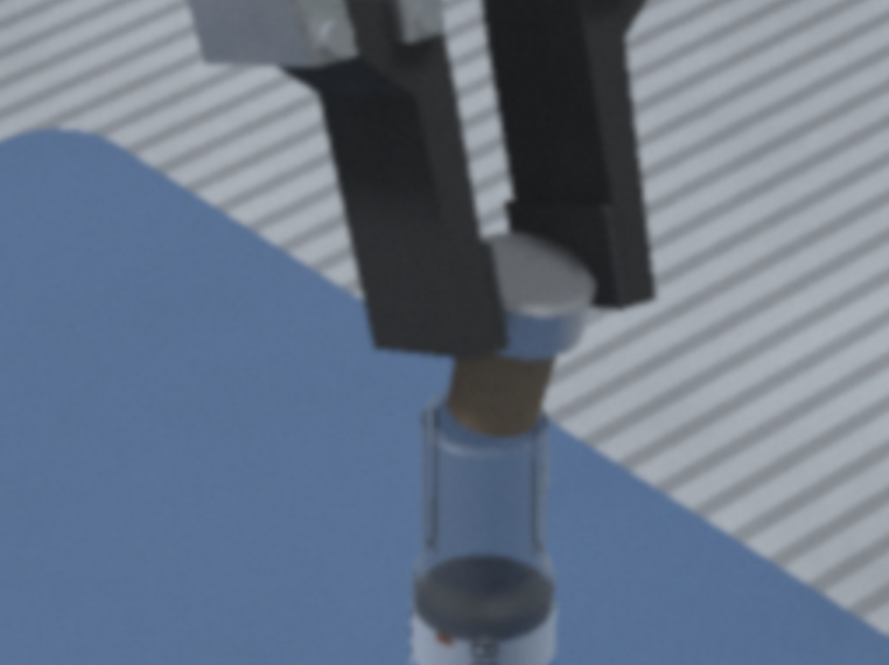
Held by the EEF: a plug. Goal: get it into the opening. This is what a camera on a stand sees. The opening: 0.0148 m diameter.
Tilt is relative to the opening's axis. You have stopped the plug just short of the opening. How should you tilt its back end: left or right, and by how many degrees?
Left, 11°
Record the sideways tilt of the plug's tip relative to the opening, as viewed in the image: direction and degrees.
Left, 11°
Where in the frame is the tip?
(492,409)
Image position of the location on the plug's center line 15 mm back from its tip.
(512,324)
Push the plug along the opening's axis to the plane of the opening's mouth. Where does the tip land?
(492,422)
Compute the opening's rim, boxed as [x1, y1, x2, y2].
[433, 388, 536, 447]
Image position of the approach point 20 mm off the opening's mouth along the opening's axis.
(485,301)
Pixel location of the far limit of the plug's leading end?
(492,383)
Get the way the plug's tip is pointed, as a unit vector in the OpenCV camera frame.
[-0.19, 0.82, 0.54]
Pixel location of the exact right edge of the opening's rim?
(536,418)
